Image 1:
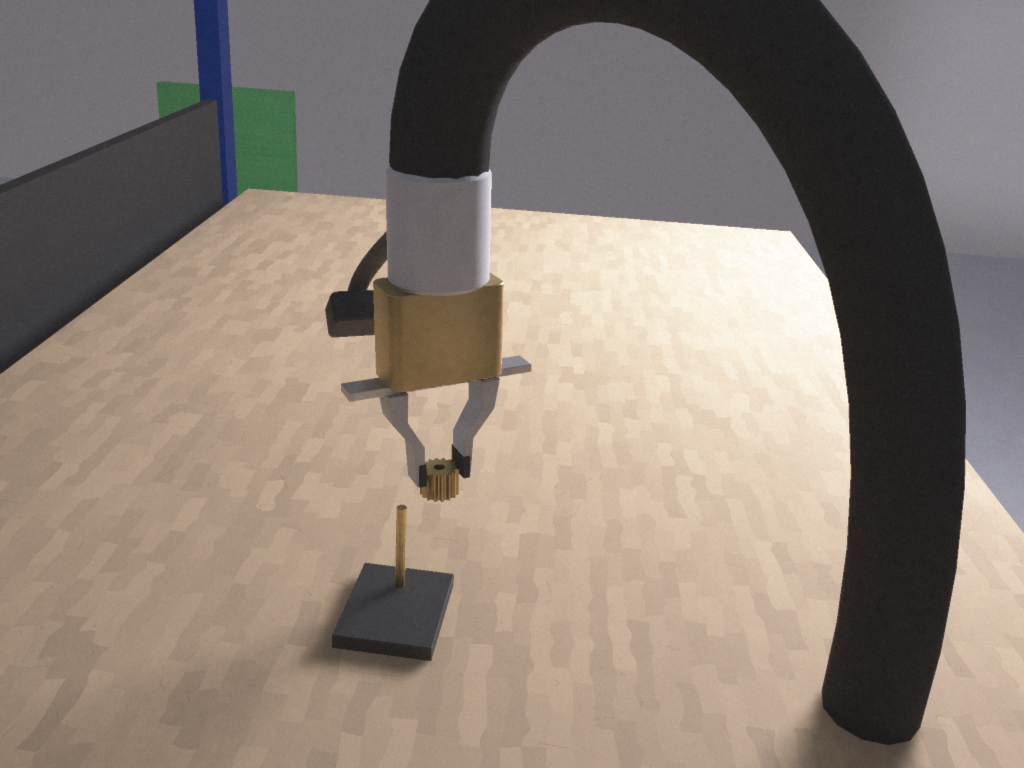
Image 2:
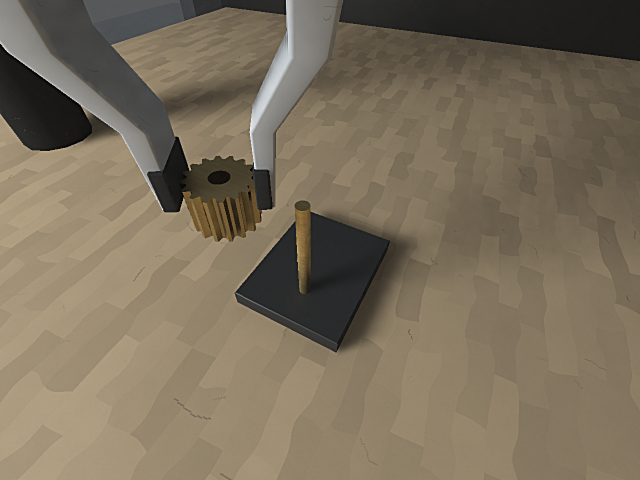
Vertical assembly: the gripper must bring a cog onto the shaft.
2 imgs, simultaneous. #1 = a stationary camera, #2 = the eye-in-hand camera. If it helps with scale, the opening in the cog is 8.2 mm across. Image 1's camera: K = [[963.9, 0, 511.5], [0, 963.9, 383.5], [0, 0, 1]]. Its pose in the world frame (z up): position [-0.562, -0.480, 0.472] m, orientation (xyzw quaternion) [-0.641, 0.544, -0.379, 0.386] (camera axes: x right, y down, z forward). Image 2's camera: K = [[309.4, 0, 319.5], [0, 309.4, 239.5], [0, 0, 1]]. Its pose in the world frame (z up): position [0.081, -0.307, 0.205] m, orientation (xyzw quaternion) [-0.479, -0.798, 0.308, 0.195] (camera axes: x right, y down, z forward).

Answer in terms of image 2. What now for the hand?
Swing the cog's upper end 2.3° away from the camera, pivoting on its leading end. Shift the cog 31.3 mm right and 3.1 mm away from the camera. Then slide it straight on.
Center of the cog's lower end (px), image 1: (439, 492)
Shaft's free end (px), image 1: (401, 507)
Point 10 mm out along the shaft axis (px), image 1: (401, 494)
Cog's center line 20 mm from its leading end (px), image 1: (439, 467)
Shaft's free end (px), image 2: (302, 205)
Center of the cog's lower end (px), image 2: (228, 216)
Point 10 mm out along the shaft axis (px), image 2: (301, 187)
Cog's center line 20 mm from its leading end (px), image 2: (219, 177)
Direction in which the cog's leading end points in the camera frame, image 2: [-0.05, 0.65, 0.75]
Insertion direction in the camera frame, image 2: [-0.02, 0.68, 0.73]
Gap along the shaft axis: 1.8 mm
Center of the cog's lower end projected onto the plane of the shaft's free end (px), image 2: (229, 220)
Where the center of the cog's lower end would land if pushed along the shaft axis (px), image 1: (439, 494)
